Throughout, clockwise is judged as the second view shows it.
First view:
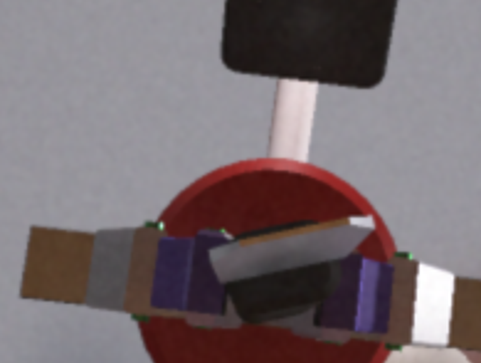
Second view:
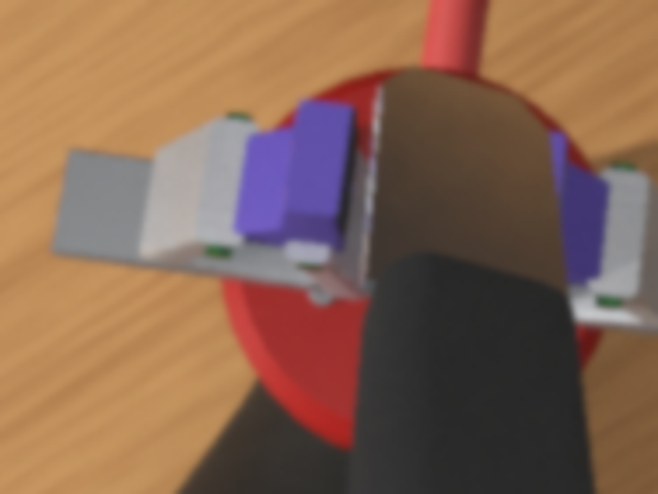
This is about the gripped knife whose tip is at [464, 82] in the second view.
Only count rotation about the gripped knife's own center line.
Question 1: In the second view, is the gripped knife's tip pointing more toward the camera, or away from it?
away

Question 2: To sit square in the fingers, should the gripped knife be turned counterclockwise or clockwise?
counterclockwise

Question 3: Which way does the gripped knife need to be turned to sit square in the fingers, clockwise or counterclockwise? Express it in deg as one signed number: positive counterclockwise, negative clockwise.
19

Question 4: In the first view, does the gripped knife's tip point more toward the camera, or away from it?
toward
